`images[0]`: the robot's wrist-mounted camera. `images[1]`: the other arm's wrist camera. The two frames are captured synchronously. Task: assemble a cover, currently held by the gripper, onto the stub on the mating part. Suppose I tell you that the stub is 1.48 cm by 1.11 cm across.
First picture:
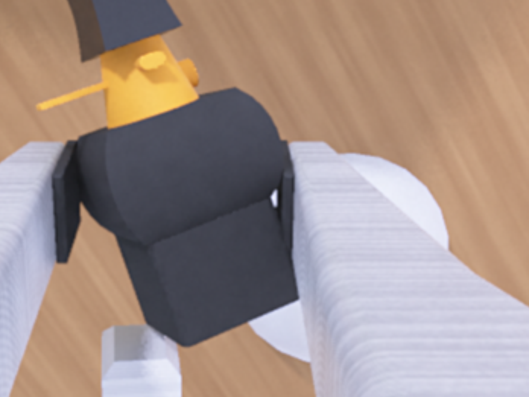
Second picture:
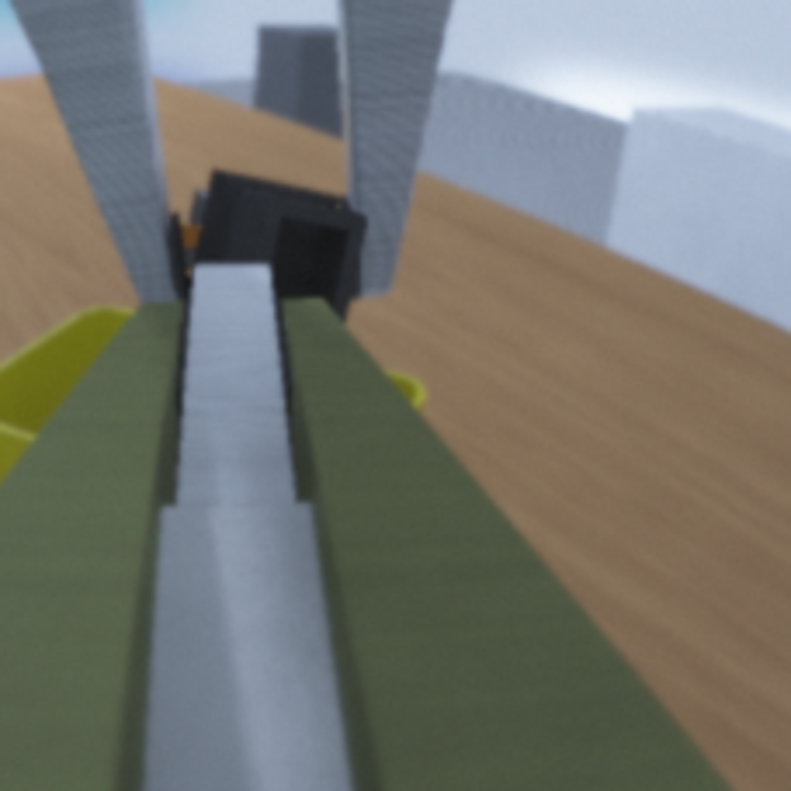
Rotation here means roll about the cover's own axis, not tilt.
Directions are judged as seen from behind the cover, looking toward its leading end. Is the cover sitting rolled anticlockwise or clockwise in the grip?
Anticlockwise
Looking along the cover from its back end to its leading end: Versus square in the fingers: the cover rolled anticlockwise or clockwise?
Anticlockwise
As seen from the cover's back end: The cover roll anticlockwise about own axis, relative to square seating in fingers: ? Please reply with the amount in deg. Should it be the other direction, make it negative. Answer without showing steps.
+19
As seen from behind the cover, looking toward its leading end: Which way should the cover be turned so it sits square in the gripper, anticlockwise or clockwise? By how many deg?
Clockwise, 19 degrees
